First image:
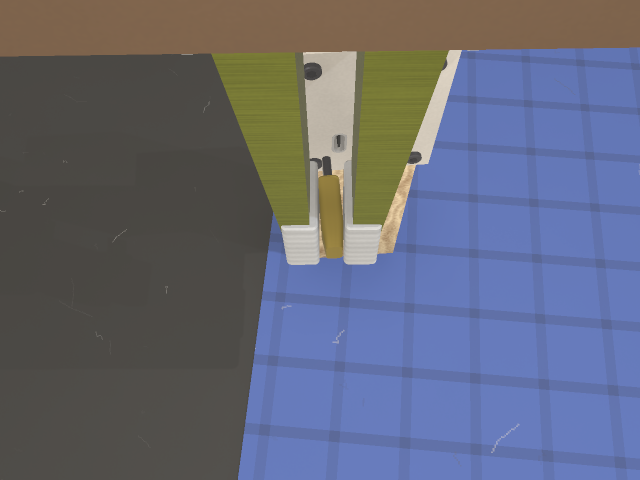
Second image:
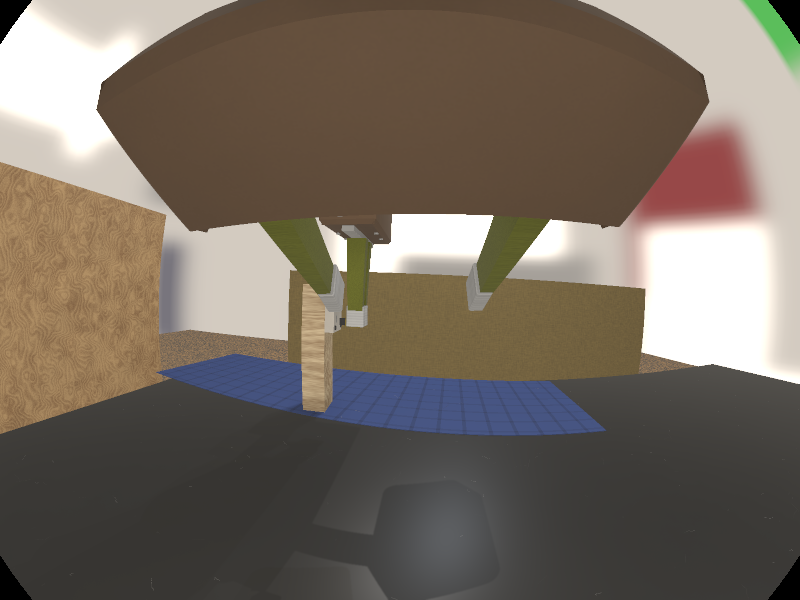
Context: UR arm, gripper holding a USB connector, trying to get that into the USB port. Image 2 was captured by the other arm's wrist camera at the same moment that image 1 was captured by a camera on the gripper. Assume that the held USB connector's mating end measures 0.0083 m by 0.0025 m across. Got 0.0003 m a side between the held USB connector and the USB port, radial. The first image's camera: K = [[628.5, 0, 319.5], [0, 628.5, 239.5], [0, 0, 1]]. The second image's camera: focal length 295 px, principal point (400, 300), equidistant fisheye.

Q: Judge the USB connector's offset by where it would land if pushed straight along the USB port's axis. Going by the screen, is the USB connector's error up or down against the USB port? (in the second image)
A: The error is down on the screen.
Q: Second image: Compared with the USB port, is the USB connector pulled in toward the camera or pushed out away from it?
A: Pulled in
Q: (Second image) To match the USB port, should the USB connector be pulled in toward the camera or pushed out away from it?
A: Pushed out
